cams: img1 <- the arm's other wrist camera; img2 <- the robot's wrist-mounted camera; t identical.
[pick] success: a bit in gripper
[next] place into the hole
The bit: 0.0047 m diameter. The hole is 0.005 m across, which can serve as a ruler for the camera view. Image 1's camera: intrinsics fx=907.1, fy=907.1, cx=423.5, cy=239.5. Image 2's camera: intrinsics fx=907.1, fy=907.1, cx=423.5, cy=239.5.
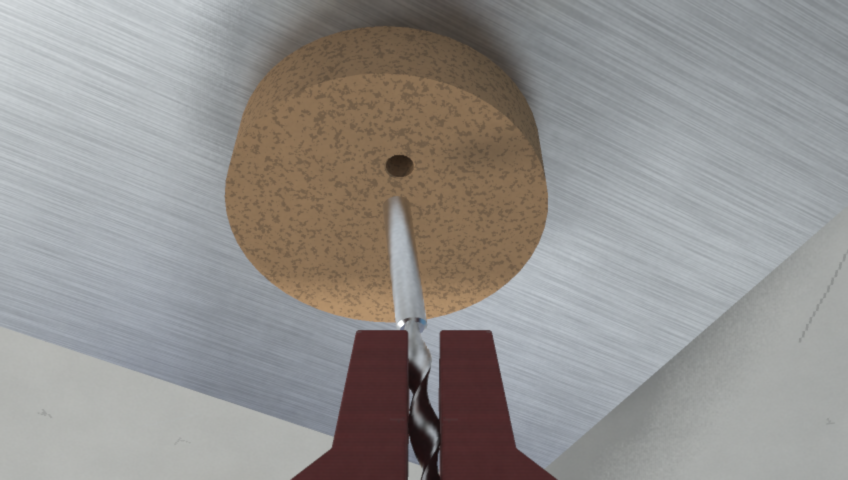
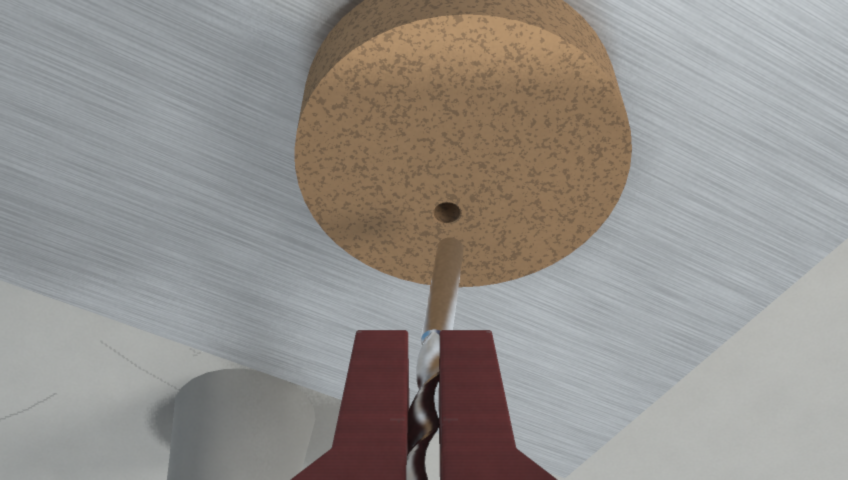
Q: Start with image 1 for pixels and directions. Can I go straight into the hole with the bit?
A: Not yet. Swing the bit's back end 6.8° to the left and 6.8° nearer to the camera, pivoting on its leading end. Then slide it straight in.
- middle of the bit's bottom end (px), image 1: (396, 203)
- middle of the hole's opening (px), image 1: (399, 166)
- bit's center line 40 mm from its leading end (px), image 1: (422, 407)
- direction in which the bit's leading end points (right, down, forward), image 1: [-0.11, -0.75, 0.65]
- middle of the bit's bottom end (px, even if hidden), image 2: (450, 247)
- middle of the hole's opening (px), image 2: (446, 213)
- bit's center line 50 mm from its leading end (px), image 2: (417, 460)
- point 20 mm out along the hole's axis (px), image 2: (449, 288)
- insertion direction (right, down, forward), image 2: [0.00, -0.66, 0.75]
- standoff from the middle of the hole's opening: 10 mm
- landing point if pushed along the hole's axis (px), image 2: (449, 211)
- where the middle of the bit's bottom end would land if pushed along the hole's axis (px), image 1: (397, 168)
